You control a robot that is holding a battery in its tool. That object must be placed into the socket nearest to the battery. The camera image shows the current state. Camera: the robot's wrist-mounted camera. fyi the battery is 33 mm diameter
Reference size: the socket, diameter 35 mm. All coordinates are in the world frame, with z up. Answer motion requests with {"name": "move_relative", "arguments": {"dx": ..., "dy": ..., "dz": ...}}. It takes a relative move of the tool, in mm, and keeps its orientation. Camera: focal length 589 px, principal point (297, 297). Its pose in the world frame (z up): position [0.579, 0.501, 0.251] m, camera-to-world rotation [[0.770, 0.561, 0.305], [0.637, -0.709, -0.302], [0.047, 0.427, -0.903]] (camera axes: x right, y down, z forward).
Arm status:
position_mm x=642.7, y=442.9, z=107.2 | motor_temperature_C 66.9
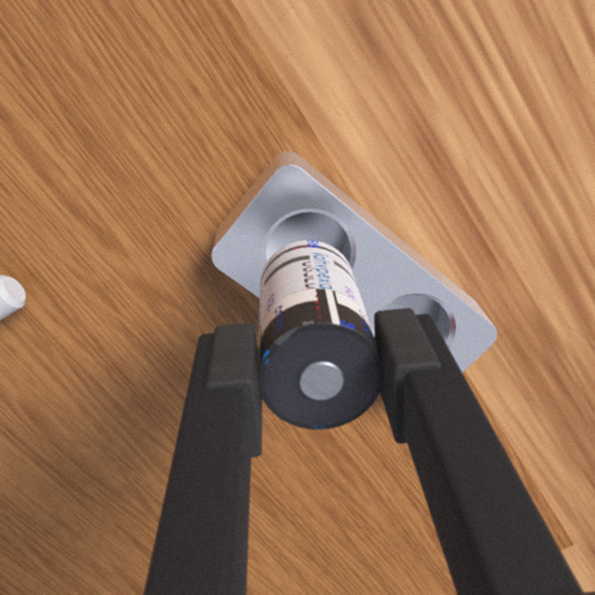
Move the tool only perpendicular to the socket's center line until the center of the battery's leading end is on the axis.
{"name": "move_relative", "arguments": {"dx": 4.1, "dy": 0.0, "dz": 0.0}}
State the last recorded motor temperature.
66.9 C
